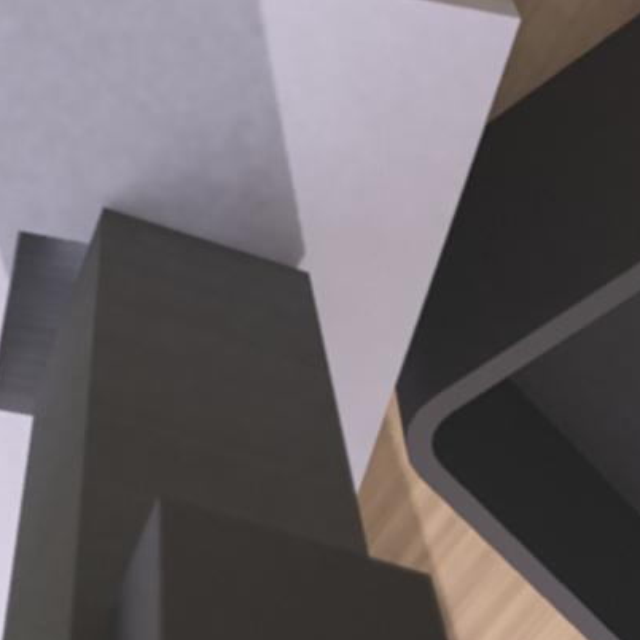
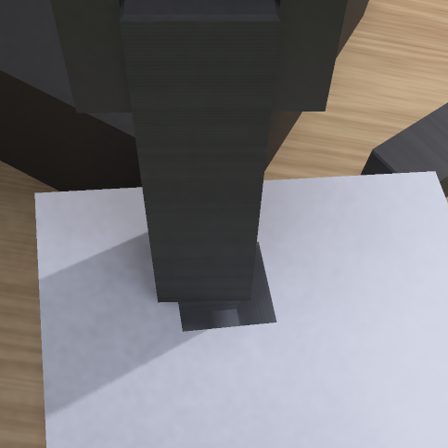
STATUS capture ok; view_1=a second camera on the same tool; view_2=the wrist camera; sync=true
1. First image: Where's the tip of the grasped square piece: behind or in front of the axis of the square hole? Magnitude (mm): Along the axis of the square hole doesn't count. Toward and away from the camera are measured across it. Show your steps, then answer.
The first image: tip at (170, 328), square hole at (110, 341)
The second image: tip at (203, 262), square hole at (222, 284)
Let g be the gap along the axis, d the offset away from the first image's camera, and s the offset to the right in the first image
s ≈ 5.6 mm
In the first image it looks -1.7 mm out along the axis: 0.57 g + 0.82 d - 0.03 s = -1.7
In the second image it looks -5.3 mm across the axis (right is positive): 0.86 d - 0.51 s = -5.3
Solving: g = 1.4 mm, d = -2.8 mm
=> 2.8 mm in front
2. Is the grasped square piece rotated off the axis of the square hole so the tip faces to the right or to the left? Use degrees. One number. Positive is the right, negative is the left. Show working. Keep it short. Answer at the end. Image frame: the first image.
Tip at (170, 328)
20 mm back along its center line: (172, 441)
If it were straight, that would be at (166, 465)
The difference has a component of 4.7 px to the right
At about 12.25 px/mm, that's 4.7 / 12.25 = 0.4 mm
Its tail end leans asin(0.4 / 20) = 1° that way, so its tip points to the left
=> -1
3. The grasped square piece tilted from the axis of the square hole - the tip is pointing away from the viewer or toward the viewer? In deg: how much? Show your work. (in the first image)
If it were straight, the grasped square piece would be seen about 34° from end-on
It's seen about 27° from end-on
Its tail end leans 34 - 27 = 7° toward the viewer, so its tip points away from the viewer
=> 7° away
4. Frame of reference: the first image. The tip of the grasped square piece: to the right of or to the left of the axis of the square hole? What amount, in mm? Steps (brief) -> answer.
Tip at (170, 328), square hole at (110, 341)
Gap along the axis ≈ 1.4 mm
Pushed straight in, it lands at (170, 320)
Its miss has a component of 59.2 px to the right
Scale that way ≈ 10.62 px/mm
Offset = 59.2 / 10.62 = 5.6 mm
=> 5.6 mm right
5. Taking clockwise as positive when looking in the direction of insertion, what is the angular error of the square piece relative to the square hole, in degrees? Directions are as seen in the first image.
8°
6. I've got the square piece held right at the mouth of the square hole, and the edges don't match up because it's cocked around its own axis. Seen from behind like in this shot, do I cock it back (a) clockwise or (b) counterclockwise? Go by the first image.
b
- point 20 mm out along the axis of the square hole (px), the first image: (98, 476)
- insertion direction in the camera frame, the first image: [0.03, -0.53, 0.85]
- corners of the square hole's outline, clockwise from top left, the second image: (169, 248), (258, 241), (276, 322), (182, 331)
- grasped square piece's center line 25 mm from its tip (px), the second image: (202, 197)
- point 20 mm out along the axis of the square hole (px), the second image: (235, 235)
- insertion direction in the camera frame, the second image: [-0.14, 0.52, 0.84]
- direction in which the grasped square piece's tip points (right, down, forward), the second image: [-0.03, 0.51, 0.86]
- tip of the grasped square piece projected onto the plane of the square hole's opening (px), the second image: (203, 265)
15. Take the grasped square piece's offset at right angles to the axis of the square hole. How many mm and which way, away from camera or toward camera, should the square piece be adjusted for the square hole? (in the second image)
3.5 mm toward the camera.
